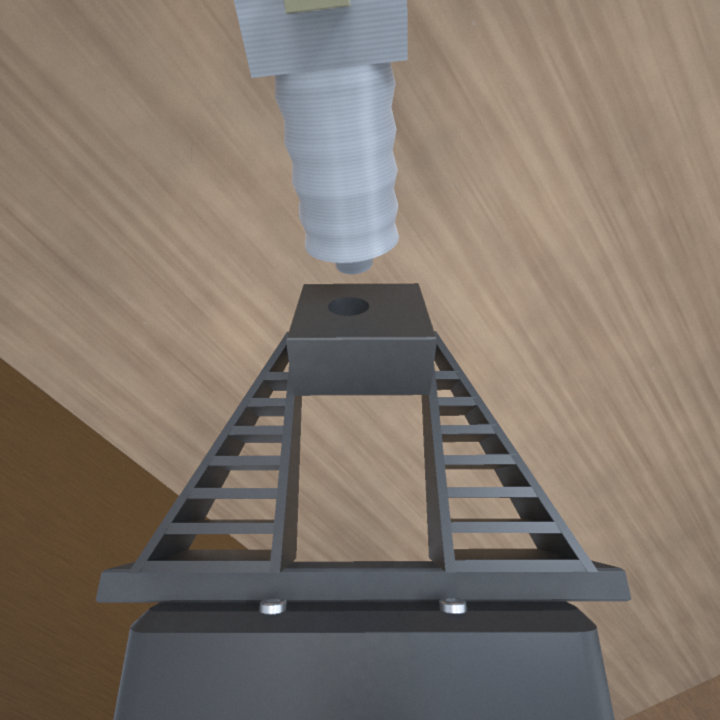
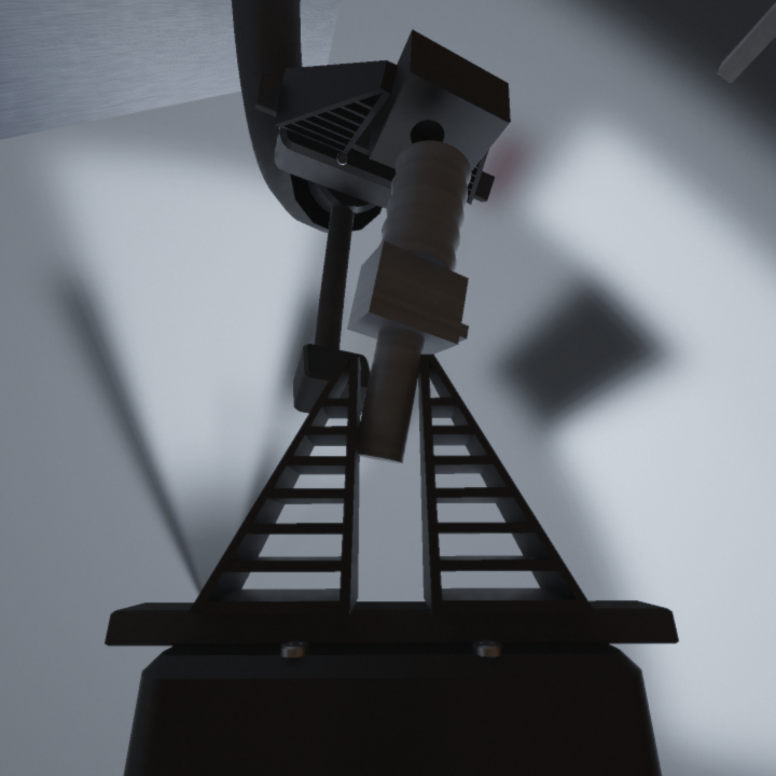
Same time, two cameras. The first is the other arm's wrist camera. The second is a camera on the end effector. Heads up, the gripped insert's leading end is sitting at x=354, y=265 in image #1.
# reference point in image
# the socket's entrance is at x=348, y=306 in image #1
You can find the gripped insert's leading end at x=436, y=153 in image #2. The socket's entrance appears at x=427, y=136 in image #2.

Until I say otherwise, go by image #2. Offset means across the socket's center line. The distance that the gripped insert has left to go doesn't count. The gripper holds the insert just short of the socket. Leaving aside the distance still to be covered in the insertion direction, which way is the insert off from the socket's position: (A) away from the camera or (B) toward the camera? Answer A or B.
B

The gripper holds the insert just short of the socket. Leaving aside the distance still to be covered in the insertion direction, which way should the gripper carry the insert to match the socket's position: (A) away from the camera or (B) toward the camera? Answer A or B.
A

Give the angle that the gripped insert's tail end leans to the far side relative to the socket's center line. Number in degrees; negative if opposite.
4

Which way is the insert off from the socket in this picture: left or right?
right

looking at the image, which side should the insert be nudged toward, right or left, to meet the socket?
left

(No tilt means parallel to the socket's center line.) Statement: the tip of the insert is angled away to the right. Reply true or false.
true
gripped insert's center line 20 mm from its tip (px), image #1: x=344, y=177
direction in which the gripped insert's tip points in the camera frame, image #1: [0.09, 0.74, 0.67]
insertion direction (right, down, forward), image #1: [0.01, 0.82, 0.57]
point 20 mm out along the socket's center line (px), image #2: x=425, y=188
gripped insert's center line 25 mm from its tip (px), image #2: x=422, y=228
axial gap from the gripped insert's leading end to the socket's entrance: 9 mm
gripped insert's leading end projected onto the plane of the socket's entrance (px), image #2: x=437, y=129
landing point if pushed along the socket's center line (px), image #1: x=355, y=300

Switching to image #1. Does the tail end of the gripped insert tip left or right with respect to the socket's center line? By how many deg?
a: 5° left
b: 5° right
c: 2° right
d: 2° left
a

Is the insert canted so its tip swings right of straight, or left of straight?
Right
